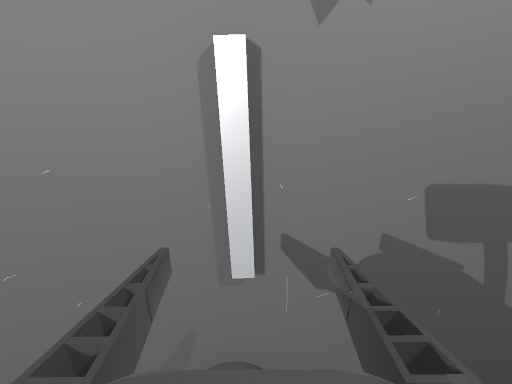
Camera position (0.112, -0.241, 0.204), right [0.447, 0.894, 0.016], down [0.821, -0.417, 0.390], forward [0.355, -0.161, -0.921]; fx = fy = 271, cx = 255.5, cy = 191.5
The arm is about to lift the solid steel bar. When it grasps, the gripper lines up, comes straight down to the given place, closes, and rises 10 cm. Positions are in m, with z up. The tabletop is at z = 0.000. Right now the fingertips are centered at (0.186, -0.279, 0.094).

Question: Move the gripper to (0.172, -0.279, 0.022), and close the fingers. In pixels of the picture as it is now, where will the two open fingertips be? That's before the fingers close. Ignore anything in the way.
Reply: (187, 183) and (295, 184)

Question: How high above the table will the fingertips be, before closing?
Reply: 0.022 m

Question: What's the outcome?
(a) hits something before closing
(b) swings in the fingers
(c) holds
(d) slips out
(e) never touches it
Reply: e

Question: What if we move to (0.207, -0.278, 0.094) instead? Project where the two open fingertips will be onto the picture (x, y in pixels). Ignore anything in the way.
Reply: (194, 289) and (344, 289)

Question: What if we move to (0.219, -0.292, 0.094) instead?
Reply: (184, 314) and (327, 313)

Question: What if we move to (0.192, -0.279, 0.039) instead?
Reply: (197, 215) and (310, 216)

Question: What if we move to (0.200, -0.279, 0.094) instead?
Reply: (186, 280) and (338, 280)

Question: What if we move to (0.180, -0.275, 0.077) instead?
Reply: (178, 229) and (322, 230)

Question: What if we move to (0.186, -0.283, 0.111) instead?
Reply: (151, 288) and (329, 288)

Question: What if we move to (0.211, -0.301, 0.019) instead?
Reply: (190, 235) and (288, 235)

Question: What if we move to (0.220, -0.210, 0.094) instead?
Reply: (326, 258) and (481, 258)
